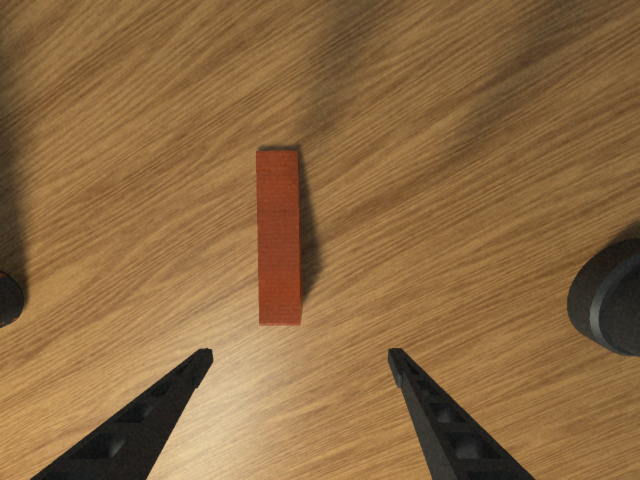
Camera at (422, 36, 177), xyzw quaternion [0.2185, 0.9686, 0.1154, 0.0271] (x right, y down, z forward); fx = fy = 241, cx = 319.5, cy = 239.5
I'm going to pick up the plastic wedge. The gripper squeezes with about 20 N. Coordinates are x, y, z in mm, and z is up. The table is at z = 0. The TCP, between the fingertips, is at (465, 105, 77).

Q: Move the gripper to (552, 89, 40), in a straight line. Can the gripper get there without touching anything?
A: Yes.
